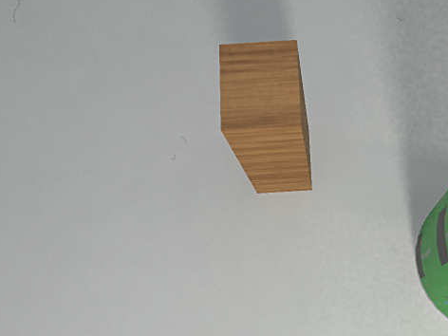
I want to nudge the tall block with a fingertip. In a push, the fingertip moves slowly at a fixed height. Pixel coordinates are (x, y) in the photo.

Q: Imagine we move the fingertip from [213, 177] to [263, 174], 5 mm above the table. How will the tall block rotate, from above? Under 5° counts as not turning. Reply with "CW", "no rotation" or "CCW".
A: CCW
